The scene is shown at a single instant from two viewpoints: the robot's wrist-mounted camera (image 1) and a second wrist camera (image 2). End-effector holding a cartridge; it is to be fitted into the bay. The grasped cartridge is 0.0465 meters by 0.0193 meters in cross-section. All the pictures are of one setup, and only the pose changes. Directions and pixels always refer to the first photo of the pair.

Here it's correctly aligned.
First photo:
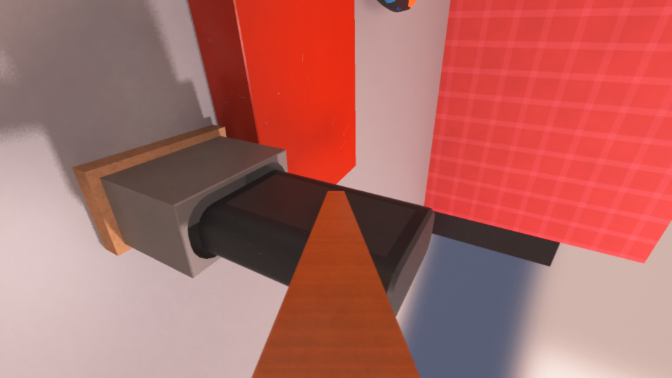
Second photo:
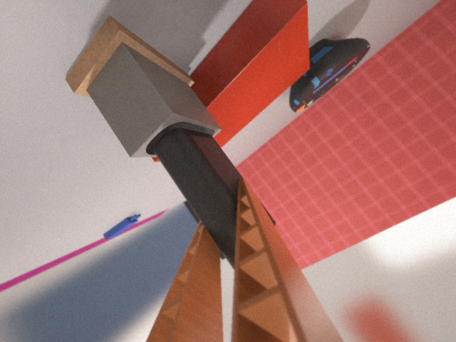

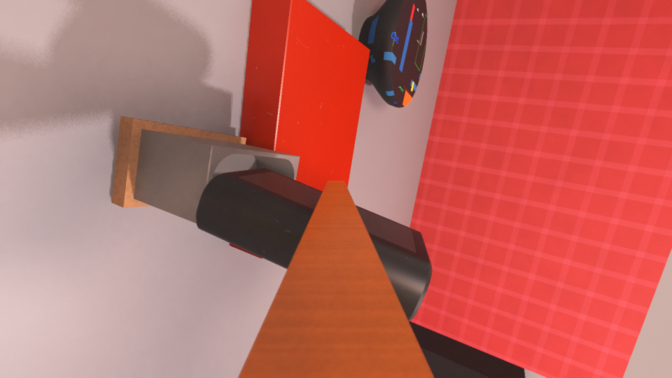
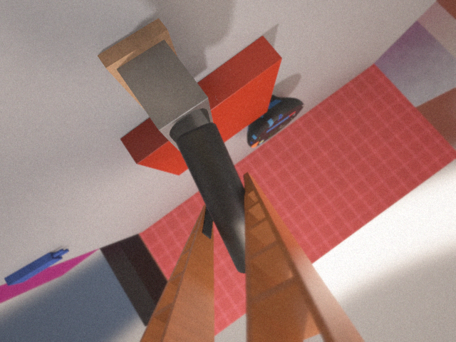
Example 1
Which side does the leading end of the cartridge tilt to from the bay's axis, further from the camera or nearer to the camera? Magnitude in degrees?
19 degrees nearer

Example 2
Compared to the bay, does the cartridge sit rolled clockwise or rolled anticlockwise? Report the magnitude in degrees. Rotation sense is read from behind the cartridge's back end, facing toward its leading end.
0 degrees

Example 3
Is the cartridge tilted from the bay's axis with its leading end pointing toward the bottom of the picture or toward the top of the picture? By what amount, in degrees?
7 degrees up

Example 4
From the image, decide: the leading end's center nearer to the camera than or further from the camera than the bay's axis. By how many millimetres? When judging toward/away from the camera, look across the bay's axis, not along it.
22.7 mm nearer

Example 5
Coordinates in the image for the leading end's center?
[236, 193]

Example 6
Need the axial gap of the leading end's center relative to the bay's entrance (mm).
9.7

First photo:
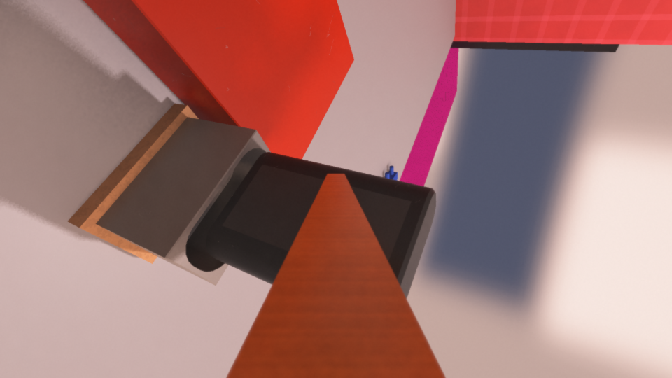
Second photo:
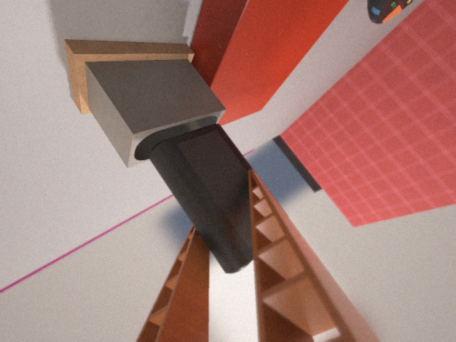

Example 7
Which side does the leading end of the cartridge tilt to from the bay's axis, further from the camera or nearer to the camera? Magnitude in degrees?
0 degrees

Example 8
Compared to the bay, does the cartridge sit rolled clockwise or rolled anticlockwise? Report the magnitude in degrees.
0 degrees

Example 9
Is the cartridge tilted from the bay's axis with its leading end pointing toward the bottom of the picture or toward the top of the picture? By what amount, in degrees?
0 degrees

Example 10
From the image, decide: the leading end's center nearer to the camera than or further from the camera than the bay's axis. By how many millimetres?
0.6 mm further

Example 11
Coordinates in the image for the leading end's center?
[245, 203]

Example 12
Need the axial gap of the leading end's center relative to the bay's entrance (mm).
3.0

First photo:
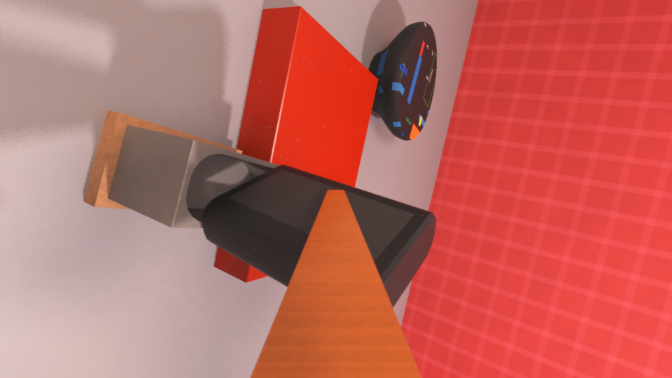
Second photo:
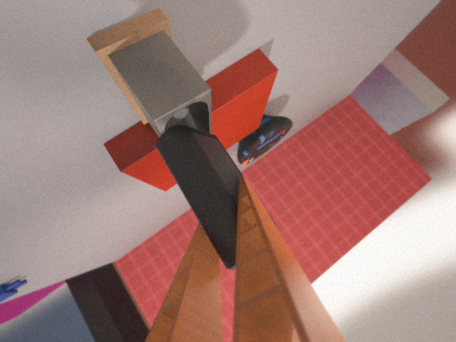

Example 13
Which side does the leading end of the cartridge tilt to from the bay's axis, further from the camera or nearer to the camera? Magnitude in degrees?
1 degree further

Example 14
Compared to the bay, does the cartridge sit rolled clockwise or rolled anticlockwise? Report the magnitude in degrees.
33 degrees anticlockwise

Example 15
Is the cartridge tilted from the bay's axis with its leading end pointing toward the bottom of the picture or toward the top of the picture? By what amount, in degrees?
4 degrees up

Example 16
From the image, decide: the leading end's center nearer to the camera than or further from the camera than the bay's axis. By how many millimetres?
2.6 mm further

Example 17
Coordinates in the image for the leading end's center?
[251, 200]

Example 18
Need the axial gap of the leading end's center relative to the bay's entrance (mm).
1.6

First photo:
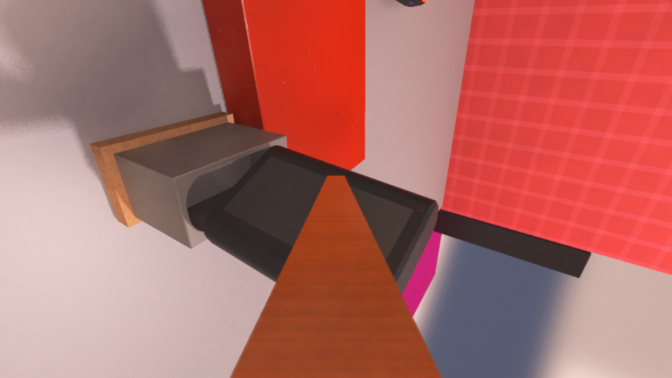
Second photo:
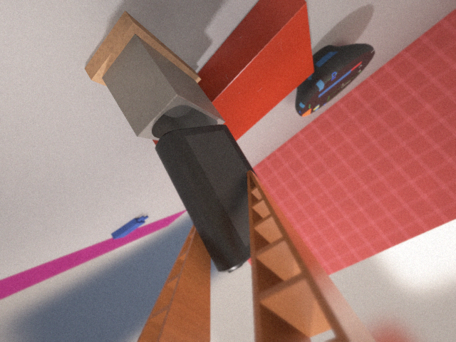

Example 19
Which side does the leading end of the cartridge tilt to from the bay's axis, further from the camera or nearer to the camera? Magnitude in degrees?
3 degrees nearer

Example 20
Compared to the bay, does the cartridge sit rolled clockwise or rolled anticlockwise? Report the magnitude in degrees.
26 degrees anticlockwise

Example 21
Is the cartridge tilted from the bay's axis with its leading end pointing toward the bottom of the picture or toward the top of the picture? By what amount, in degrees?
4 degrees up

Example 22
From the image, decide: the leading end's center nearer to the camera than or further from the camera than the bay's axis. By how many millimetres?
4.2 mm nearer

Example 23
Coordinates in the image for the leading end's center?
[248, 192]

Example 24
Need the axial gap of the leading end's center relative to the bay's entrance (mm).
7.8
